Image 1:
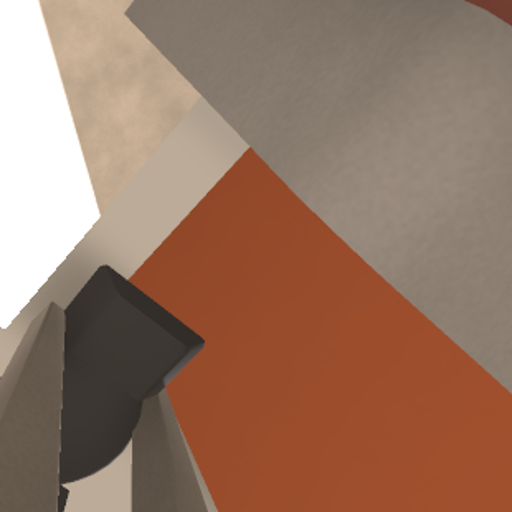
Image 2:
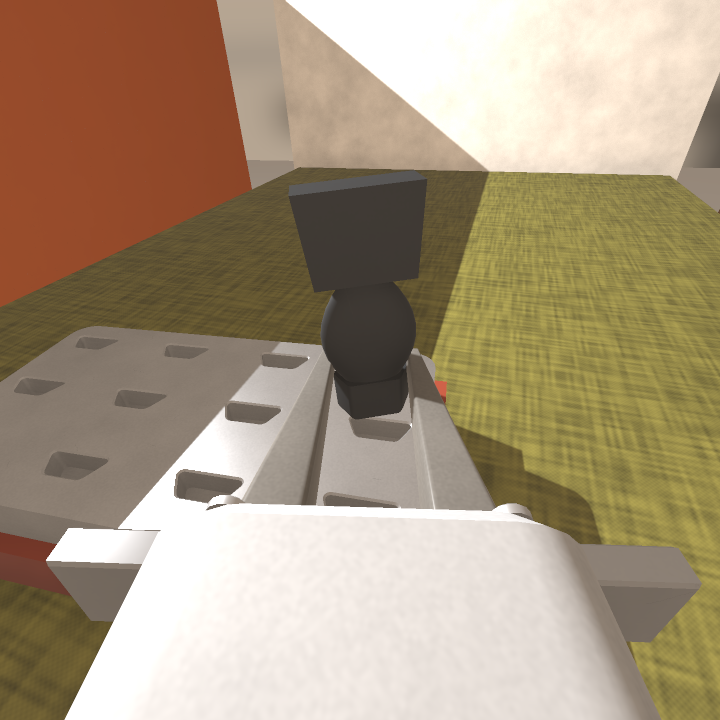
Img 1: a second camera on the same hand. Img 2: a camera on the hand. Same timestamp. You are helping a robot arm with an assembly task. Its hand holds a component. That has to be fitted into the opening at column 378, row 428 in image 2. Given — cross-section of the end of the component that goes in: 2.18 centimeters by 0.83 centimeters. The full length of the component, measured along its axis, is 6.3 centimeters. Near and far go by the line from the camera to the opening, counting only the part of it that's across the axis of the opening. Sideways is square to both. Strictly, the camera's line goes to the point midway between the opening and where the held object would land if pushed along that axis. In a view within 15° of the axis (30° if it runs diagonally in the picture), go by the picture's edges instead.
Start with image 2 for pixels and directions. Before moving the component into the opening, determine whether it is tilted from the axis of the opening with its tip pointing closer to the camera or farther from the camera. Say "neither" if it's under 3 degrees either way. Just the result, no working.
neither
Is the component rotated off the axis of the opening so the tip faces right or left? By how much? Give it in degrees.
Right, 3 degrees
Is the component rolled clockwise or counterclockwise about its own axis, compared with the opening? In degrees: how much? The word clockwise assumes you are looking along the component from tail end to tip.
Counterclockwise, 20 degrees
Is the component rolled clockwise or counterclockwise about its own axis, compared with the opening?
Counterclockwise
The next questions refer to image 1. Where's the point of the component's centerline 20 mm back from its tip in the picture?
(80, 394)
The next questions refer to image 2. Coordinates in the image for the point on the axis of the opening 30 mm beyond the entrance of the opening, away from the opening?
(377, 364)
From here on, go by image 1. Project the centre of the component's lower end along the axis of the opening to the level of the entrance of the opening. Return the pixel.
(286, 174)
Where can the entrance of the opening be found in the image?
(254, 141)
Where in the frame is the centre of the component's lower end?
(154, 311)
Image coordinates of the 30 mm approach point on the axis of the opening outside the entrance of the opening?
(134, 272)
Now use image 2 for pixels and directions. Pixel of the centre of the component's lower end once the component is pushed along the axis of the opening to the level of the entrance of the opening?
(376, 467)
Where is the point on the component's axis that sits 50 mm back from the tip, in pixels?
(360, 242)
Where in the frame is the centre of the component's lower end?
(375, 407)
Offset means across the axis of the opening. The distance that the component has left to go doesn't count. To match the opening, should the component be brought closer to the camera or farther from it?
Farther
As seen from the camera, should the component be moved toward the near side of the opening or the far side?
far
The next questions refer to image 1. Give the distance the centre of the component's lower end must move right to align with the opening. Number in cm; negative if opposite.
-0.7
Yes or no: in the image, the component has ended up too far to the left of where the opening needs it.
No
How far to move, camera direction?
17 mm away from the camera.
